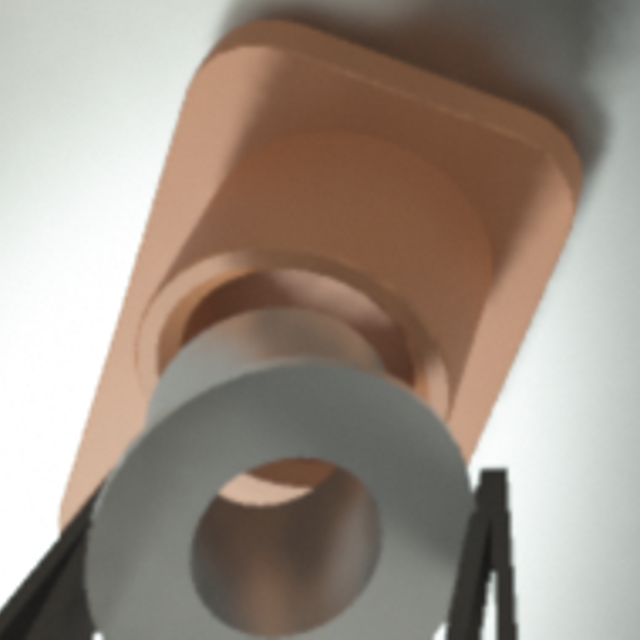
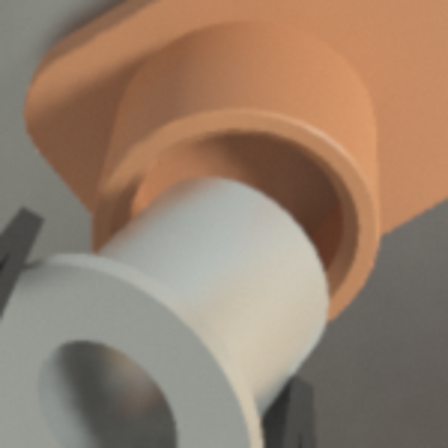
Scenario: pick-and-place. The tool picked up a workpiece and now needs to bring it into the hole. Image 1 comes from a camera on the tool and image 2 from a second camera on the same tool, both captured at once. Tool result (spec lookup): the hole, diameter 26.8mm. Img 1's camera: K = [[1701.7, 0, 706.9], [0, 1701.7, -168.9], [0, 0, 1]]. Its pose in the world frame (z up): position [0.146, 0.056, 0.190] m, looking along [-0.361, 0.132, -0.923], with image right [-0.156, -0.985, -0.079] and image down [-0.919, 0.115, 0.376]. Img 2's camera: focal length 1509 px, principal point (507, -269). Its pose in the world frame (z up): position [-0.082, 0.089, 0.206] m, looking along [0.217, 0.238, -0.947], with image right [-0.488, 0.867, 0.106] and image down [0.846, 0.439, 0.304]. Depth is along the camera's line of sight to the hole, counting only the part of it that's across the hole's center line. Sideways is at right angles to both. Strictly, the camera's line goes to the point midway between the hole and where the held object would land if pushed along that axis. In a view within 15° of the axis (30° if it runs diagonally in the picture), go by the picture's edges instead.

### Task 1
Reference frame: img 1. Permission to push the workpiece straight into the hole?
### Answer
Not yet. Swing the workpiece's back end 14° left and 23° away from the camera, pivoting on its leading end. Then push it straight in.
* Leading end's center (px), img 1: (271, 426)
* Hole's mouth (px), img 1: (292, 380)
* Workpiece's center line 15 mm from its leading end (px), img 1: (280, 493)
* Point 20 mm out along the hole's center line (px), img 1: (231, 515)
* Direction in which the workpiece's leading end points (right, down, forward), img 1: [-0.30, -0.11, 0.95]
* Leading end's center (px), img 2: (231, 274)
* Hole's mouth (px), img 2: (236, 236)
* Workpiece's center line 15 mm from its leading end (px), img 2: (161, 351)
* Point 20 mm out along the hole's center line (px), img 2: (224, 346)
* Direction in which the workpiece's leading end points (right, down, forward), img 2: [0.35, -0.25, 0.90]
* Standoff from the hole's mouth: 7.3 mm
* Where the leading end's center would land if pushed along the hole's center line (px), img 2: (235, 236)
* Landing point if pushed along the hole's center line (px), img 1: (292, 379)
